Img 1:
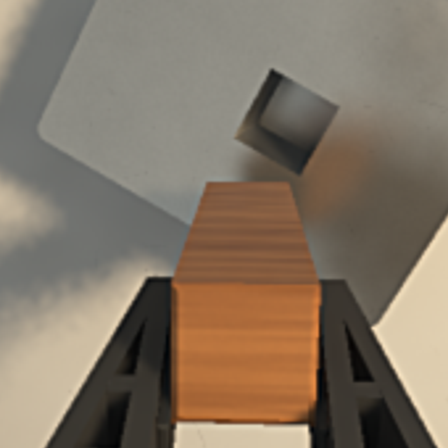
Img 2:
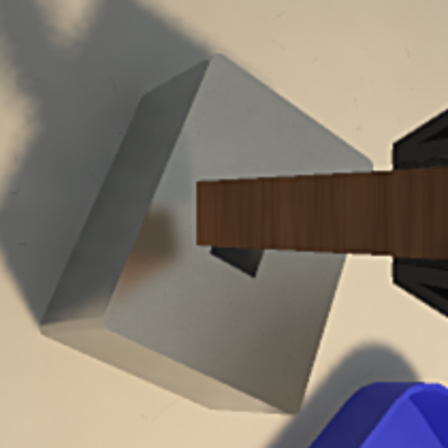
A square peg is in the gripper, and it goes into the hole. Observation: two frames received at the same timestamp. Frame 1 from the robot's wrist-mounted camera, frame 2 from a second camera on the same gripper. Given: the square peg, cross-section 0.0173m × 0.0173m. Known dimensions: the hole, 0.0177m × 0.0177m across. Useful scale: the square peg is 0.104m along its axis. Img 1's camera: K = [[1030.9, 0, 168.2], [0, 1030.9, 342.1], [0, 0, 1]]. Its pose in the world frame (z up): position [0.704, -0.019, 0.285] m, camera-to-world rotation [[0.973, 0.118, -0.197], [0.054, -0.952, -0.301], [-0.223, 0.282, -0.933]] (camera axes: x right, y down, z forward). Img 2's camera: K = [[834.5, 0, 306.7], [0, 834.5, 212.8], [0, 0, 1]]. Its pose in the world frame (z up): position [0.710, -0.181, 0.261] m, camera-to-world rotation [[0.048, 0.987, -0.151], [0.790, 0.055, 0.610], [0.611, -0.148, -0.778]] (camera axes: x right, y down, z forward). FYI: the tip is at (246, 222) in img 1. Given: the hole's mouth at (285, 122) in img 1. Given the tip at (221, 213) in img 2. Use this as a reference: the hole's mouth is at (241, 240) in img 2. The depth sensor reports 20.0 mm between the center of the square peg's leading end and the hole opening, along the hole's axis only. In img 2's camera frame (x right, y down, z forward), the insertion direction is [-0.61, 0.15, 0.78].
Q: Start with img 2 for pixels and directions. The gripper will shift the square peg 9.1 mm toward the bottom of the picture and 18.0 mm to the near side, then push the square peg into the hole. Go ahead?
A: Not yet. That move goes the wrong way. Swing the square peg's back end 9° toward the top of the picture, pivoting on its tip. Turn it 28° clockwise, as seen from its back end. Shift the square peg 9.1 mm toward the bottom of the picture and 18.0 mm to the far side. Then slide it straight in.

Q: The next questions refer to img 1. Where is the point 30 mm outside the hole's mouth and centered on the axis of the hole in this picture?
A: (268, 135)

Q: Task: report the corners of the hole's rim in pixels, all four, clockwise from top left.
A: (271, 67), (340, 107), (300, 176), (233, 137)

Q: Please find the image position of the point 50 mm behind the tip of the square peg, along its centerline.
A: (245, 267)

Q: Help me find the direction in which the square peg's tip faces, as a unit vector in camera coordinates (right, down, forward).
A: [0.08, -0.27, 0.96]

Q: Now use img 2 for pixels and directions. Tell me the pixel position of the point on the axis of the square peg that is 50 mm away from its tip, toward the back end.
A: (343, 213)

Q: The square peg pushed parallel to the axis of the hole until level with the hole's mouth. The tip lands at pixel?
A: (185, 223)

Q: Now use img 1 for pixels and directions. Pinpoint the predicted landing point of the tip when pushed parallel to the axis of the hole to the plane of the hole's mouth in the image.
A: (259, 207)
